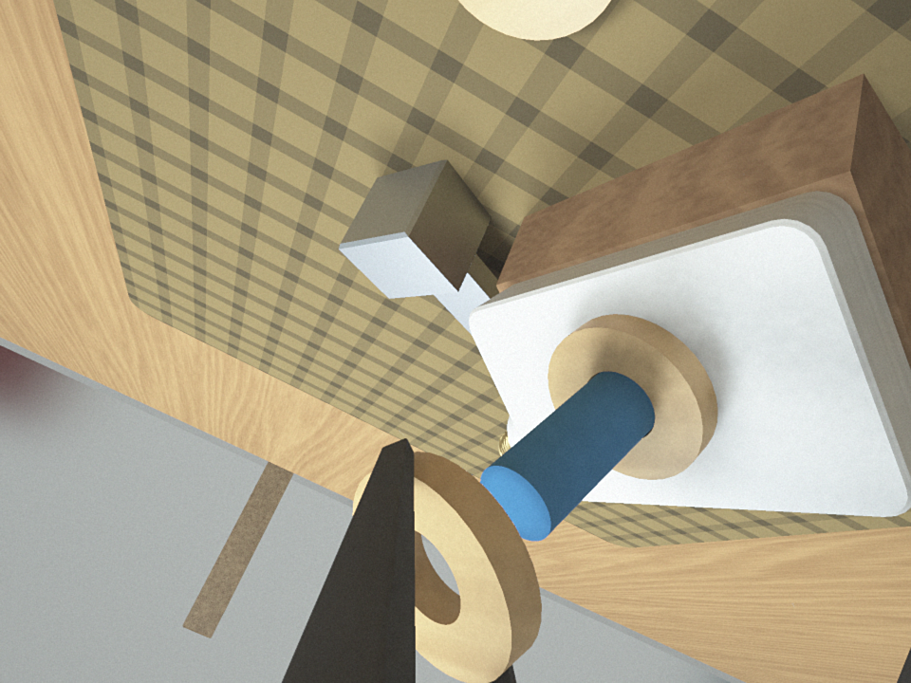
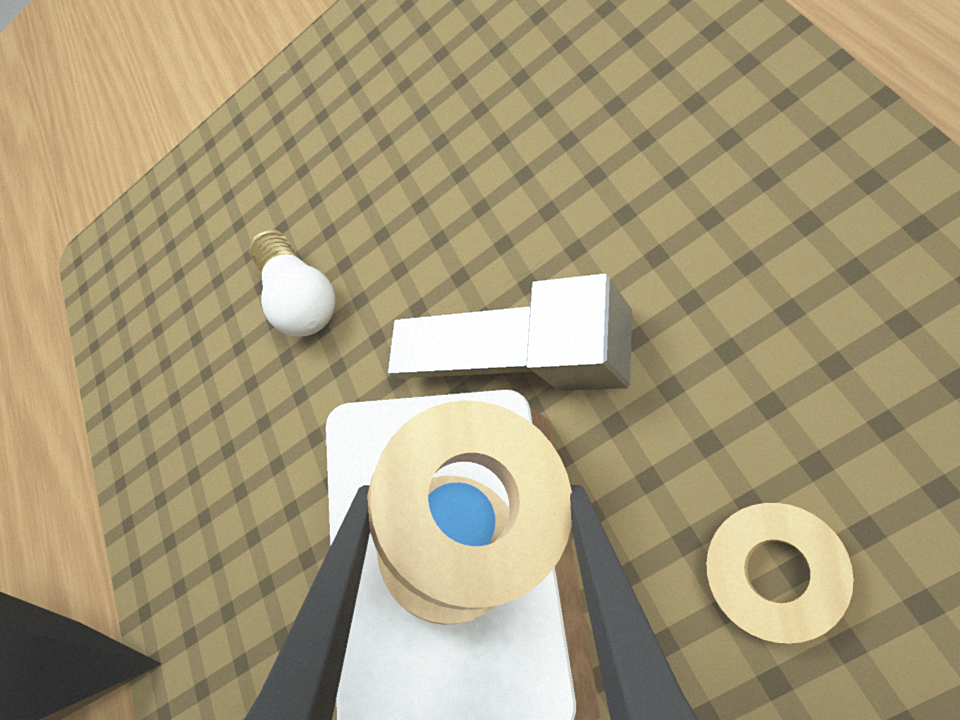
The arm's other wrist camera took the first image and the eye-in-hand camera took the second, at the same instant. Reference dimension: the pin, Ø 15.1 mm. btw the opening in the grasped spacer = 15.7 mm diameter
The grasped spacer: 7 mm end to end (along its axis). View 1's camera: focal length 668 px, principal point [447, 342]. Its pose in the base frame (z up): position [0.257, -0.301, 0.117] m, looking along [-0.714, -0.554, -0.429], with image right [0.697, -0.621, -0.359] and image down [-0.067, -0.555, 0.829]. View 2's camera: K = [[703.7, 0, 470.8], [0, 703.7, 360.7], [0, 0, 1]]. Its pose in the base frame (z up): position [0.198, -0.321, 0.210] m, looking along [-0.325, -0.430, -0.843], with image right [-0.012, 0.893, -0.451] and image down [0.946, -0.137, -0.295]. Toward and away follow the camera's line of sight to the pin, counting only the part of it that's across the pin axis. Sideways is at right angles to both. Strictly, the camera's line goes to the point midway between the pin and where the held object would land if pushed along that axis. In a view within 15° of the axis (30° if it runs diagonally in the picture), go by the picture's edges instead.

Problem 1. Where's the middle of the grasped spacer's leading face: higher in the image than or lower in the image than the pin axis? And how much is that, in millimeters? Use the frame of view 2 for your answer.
0.2 mm lower
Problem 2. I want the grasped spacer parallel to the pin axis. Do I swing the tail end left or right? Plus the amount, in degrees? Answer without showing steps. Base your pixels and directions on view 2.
8 degrees left
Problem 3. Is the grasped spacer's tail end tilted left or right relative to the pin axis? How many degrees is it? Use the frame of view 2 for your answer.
8 degrees right
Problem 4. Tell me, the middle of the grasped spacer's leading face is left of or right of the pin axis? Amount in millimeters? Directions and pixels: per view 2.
0.8 mm right
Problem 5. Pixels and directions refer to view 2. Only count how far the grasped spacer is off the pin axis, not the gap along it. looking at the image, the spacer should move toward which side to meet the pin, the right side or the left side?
the left side
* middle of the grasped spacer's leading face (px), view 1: [454, 554]
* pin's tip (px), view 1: [514, 503]
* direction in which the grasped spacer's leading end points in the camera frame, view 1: [0.71, -0.29, 0.64]
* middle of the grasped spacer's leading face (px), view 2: [466, 505]
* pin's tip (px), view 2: [457, 520]
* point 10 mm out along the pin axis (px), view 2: [459, 510]
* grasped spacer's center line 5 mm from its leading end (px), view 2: [472, 500]
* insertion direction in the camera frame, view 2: [-0.07, 0.39, 0.92]
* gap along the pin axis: 14.8 mm
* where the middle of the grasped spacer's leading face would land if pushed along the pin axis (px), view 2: [461, 521]
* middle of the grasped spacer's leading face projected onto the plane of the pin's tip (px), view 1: [513, 499]
